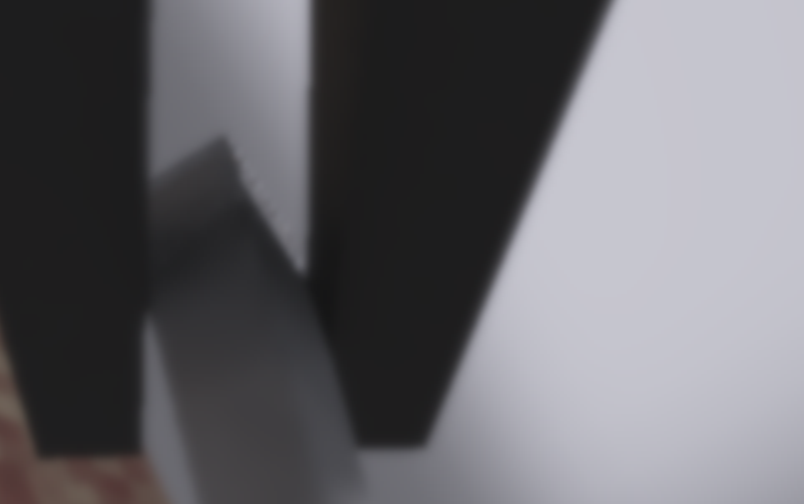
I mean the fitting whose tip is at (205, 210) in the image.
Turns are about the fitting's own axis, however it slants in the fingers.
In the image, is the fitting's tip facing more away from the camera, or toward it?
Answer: away
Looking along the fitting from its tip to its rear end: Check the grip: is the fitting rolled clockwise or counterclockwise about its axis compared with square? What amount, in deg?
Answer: clockwise, 31°
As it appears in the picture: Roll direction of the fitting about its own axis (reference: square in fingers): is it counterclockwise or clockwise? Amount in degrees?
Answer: counterclockwise, 31°
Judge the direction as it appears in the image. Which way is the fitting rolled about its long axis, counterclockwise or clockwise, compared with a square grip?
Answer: counterclockwise
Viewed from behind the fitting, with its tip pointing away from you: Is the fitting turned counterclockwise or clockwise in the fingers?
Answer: counterclockwise
